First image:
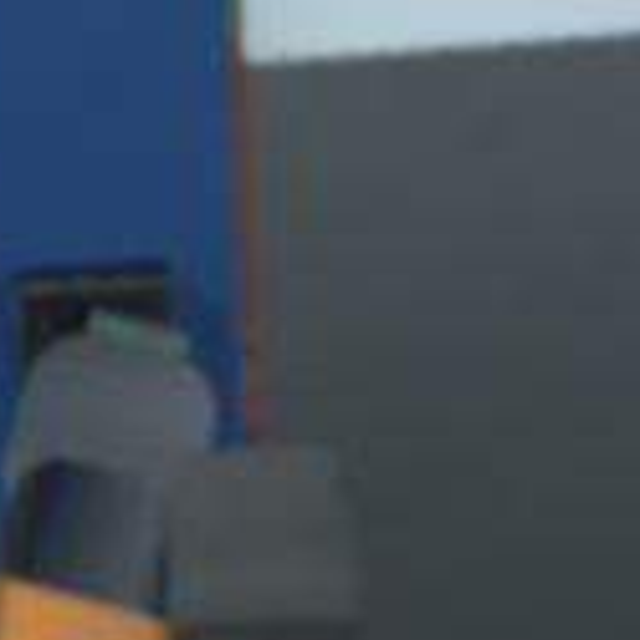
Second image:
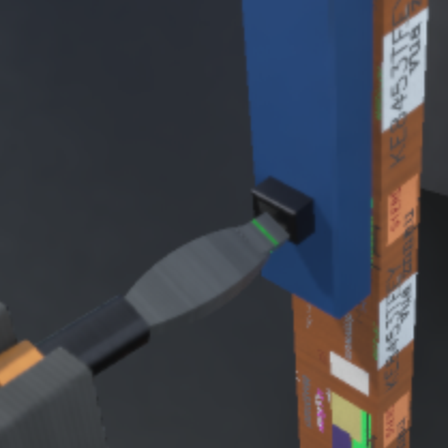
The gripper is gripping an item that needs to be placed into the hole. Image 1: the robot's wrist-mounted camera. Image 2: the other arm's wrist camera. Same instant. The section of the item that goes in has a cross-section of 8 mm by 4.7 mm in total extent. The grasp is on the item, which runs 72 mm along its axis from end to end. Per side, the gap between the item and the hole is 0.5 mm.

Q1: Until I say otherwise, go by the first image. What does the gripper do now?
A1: Tilt the item's tail end 6 degrees to the right, pivoting on its tip. Turn it 17 degrees anticlockwise, as seen from its tail end. Move the item 3.2 mm to the left. Then guide it straight in.
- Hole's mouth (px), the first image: (95, 337)
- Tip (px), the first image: (135, 346)
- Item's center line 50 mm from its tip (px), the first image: (74, 584)
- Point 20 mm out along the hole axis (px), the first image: (98, 416)
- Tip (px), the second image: (276, 230)
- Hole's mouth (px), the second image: (273, 218)
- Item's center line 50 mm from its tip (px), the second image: (93, 343)
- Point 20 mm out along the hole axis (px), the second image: (210, 265)
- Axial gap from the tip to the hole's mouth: 2.5 mm
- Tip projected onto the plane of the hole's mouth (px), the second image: (284, 224)
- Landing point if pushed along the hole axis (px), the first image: (134, 337)
